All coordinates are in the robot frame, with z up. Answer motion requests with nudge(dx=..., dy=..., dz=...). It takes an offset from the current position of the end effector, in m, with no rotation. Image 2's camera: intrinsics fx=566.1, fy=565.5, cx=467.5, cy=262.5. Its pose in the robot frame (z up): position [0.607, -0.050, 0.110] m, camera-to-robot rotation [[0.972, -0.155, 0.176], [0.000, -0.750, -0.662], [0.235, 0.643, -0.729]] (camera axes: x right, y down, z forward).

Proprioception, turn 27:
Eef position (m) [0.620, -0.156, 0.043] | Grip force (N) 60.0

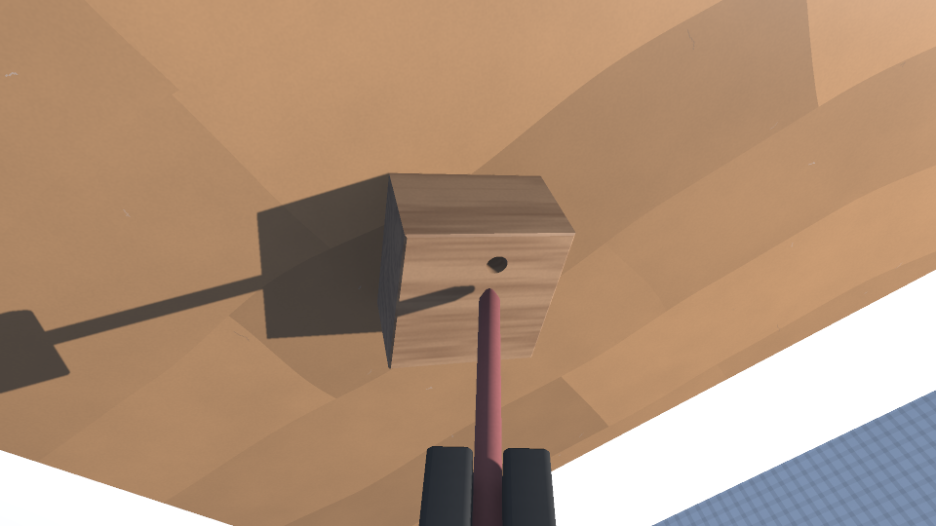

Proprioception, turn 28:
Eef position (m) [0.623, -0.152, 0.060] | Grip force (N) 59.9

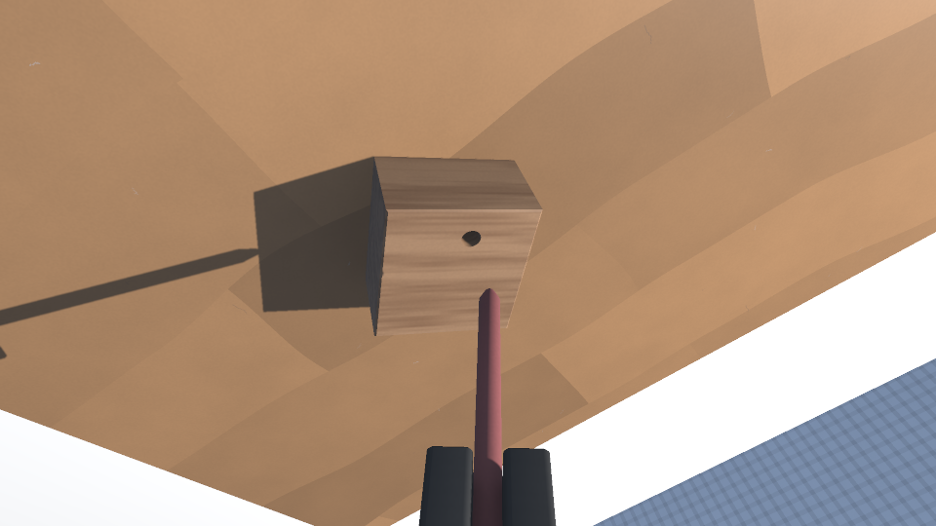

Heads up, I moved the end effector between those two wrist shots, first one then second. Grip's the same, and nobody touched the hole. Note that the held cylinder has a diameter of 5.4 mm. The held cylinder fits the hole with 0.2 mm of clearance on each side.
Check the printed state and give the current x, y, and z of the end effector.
[0.623, -0.152, 0.060]

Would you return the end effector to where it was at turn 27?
nudge(dx=-0.003, dy=-0.004, dz=-0.017)

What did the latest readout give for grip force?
59.9 N

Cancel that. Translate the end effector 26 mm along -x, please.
nudge(dx=-0.026, dy=0.000, dz=0.000)
